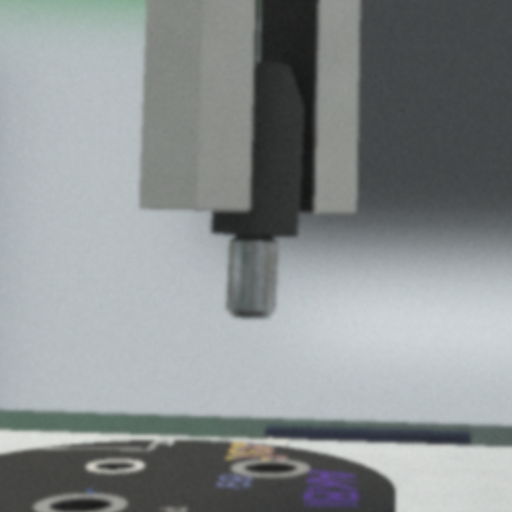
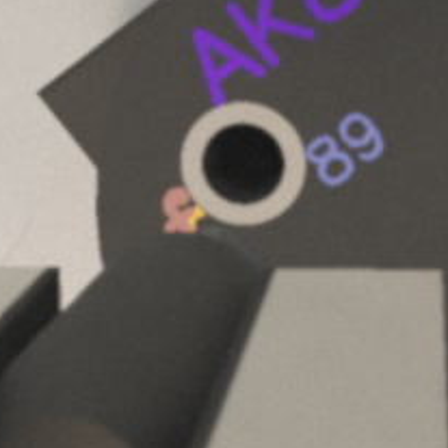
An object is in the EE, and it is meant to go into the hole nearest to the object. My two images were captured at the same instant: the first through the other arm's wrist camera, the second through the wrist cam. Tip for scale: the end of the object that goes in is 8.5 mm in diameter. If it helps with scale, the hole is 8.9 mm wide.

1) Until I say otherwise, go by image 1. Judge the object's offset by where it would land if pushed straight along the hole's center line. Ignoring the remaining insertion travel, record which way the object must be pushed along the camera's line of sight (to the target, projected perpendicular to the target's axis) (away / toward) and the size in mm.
Toward, 2.2 mm
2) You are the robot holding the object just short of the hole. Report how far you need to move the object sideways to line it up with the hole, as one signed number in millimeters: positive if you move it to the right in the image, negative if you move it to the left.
+4.0 mm
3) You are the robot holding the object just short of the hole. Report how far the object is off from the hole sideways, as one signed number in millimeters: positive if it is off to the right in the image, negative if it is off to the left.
-4.0 mm
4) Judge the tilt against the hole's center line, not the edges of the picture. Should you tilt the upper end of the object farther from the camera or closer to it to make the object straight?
closer
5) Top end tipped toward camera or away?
away
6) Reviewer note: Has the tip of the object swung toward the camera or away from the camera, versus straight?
The tip has swung 3° toward the camera.
